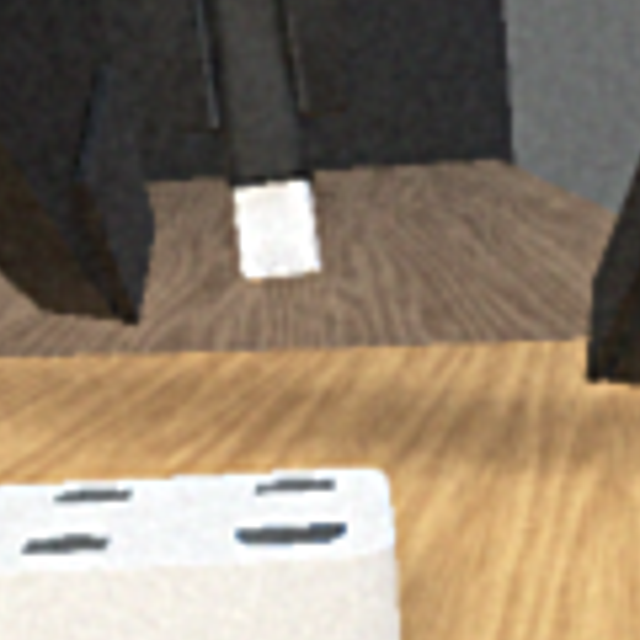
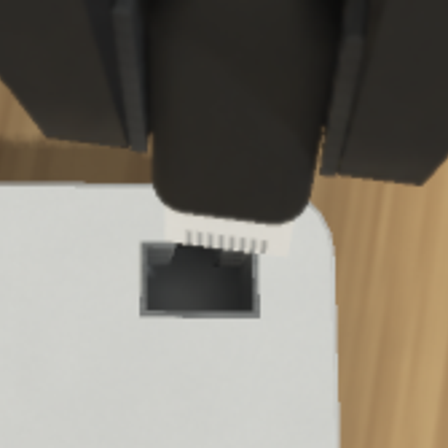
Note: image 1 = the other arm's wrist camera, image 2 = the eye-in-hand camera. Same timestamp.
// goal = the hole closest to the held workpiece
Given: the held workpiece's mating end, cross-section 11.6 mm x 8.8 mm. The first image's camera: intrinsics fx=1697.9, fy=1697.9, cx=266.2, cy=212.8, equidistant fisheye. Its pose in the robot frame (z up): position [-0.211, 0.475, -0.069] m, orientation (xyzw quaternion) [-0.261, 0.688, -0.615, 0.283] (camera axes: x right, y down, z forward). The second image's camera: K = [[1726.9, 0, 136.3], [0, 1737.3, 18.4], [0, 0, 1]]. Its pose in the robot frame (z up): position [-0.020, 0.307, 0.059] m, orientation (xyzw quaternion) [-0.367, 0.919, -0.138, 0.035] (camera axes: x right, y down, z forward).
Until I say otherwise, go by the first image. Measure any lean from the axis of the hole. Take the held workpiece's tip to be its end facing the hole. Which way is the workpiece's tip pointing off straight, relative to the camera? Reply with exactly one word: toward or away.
toward
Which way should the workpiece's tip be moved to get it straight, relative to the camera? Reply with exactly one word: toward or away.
away
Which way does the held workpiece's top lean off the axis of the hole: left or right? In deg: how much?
Left, 3°
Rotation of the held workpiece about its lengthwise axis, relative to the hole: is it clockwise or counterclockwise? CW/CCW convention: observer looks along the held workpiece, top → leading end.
Clockwise
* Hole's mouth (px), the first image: (294, 486)
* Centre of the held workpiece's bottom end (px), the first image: (282, 274)
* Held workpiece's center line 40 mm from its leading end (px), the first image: (255, 40)
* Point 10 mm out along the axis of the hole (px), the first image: (290, 429)
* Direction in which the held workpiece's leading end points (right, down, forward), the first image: [0.11, 0.99, -0.11]
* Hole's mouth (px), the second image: (199, 279)
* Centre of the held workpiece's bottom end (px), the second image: (230, 217)
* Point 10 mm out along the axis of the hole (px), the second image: (206, 267)
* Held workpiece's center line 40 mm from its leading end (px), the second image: (246, 22)
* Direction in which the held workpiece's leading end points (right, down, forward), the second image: [0.02, 0.46, 0.89]
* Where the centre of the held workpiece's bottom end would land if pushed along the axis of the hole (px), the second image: (202, 270)
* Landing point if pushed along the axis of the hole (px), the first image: (296, 485)
